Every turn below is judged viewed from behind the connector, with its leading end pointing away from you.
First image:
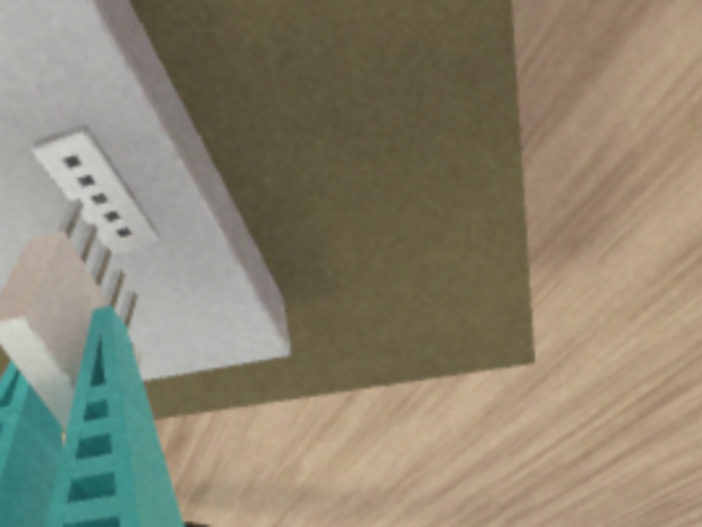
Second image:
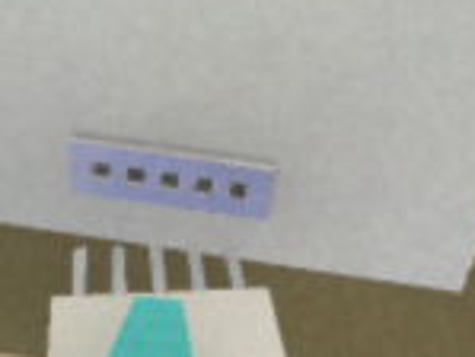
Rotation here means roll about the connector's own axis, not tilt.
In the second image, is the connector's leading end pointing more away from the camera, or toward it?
Away

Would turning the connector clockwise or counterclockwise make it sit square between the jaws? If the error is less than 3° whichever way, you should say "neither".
neither

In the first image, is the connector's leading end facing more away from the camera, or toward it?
Away
